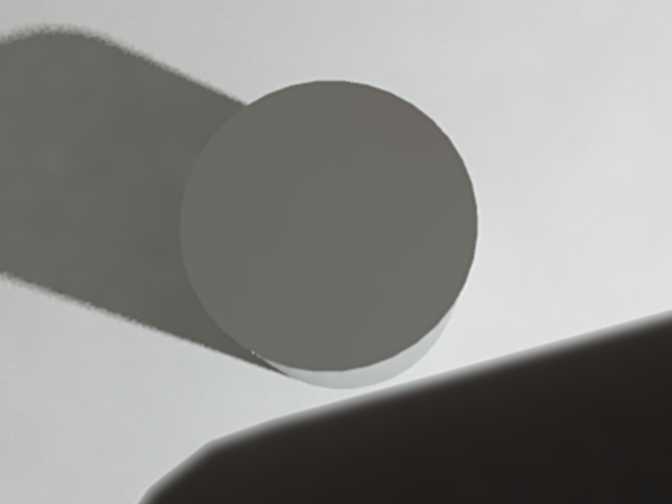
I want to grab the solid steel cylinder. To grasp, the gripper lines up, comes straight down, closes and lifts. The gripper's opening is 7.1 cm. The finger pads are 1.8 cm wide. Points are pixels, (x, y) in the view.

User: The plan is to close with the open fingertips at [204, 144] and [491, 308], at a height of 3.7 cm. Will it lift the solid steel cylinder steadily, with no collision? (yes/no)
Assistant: yes
